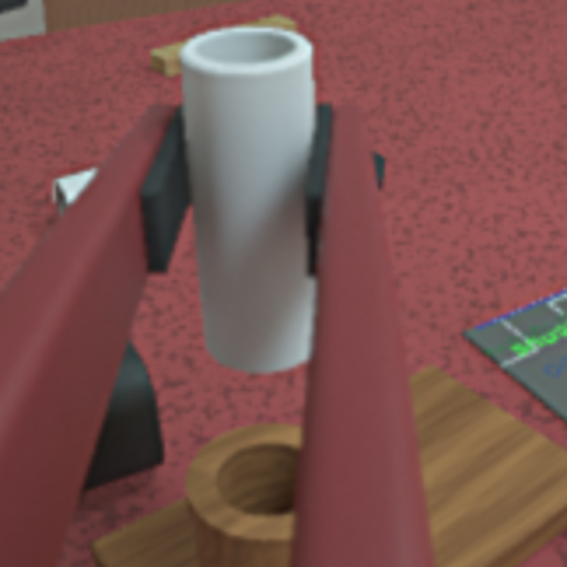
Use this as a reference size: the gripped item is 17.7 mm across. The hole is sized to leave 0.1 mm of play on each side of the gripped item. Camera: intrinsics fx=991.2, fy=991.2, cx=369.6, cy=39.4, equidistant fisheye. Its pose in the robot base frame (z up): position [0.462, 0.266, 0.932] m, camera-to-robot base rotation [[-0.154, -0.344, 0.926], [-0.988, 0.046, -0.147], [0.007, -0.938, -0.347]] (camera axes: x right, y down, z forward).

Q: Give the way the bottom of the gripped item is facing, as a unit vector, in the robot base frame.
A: [-0.03, 0.00, -1.00]

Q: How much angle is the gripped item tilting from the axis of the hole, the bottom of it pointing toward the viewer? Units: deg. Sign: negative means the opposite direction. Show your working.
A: Bottom at (261, 338)
30 mm back along its center line: (251, 164)
If it were straight, that would be at (252, 167)
The difference has a component of 2.6 px away from the viewer
At about 3.29 px/mm, that's 2.6 / 3.29 = 0.8 mm
Its tail end leans asin(0.8 / 30) = 2° that way, so its bottom points toward the viewer
Final answer: 2

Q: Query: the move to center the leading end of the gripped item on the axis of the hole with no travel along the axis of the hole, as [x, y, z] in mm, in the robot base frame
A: [-4.2, 0.5, 0.0]

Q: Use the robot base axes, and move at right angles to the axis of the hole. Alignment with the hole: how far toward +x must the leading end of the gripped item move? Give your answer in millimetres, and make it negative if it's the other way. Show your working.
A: Move to the right ≈ -0.4 mm, along [-0.02, -1.00, 0.00]
Move away from the viewer ≈ -4.3 mm, along [1.00, -0.02, 0.00]
x: -0.4 × -0.02 + -4.3 × 1.0 = -4.3 mm
Final answer: -4.3

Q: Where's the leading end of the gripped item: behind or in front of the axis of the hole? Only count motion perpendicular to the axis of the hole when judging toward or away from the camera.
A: Behind

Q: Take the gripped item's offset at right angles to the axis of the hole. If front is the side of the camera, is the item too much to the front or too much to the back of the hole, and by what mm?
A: Too much to the back, 4.3 mm.

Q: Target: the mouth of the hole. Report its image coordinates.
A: (269, 478)

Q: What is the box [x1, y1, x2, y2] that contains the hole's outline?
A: [215, 442, 323, 517]

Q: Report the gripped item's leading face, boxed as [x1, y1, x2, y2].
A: [205, 306, 319, 372]

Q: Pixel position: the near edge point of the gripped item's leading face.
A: (264, 372)

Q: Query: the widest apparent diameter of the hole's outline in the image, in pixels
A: 108

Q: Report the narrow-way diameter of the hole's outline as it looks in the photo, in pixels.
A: 74

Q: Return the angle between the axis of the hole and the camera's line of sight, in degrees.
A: 45

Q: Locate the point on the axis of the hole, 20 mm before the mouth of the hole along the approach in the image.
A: (262, 389)

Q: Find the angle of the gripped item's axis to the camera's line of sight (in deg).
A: 54

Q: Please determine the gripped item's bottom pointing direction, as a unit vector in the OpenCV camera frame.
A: [0.00, 0.95, 0.32]

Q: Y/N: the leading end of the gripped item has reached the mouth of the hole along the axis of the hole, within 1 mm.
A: No

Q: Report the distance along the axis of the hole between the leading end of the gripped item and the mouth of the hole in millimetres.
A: 26.8 mm

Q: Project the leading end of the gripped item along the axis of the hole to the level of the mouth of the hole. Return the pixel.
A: (270, 460)

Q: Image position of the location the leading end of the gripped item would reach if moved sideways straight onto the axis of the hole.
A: (260, 355)
